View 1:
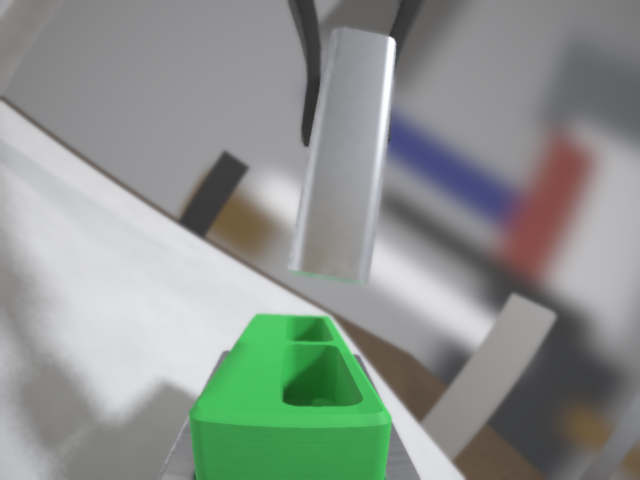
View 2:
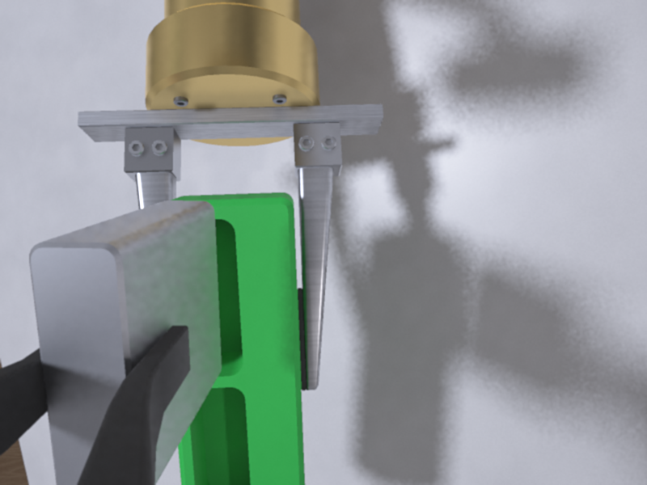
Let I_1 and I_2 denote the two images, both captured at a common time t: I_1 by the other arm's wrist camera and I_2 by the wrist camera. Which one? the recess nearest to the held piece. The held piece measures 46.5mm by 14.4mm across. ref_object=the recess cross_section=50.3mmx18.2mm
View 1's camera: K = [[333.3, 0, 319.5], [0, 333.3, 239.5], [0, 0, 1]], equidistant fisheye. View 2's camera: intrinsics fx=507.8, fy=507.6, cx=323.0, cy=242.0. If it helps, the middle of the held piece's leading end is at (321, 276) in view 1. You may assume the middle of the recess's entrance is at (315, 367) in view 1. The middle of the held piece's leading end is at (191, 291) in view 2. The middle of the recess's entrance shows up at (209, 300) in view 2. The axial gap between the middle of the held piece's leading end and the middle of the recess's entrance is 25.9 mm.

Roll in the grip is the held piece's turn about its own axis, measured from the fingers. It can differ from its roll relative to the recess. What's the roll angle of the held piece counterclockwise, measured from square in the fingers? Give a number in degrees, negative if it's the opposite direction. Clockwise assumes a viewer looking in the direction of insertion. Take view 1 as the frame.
0.0
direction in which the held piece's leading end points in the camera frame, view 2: [0.06, -0.20, 0.98]
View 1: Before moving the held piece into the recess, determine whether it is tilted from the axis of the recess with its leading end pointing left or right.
left
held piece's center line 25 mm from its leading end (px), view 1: (337, 174)
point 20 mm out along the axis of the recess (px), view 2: (197, 321)
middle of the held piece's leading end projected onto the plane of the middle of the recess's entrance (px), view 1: (317, 380)
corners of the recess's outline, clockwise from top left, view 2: (173, 220), (234, 218), (243, 375), (186, 378)
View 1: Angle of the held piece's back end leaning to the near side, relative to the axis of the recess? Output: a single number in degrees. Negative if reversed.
-2.3
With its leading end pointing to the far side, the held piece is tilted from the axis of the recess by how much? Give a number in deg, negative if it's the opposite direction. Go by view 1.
-2.3
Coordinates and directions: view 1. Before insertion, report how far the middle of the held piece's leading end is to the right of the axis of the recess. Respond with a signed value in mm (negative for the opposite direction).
0.8
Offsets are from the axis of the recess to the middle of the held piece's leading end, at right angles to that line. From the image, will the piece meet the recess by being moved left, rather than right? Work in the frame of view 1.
Yes
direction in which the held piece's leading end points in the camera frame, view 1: [-0.16, 0.98, -0.09]
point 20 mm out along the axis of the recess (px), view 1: (317, 296)
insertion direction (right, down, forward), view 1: [-0.04, 1.00, -0.05]
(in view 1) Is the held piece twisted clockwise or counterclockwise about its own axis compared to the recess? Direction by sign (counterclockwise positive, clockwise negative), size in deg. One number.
-1.7
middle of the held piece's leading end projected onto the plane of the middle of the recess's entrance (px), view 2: (207, 268)
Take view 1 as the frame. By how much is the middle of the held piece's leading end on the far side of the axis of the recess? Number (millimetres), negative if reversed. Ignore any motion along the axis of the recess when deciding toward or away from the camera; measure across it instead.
-10.0
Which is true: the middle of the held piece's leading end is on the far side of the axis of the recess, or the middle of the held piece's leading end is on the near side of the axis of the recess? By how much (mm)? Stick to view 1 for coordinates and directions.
10.0 mm to the near side
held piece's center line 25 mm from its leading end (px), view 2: (152, 327)
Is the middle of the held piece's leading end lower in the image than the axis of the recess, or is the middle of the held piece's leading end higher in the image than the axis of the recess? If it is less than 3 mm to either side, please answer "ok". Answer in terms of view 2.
higher
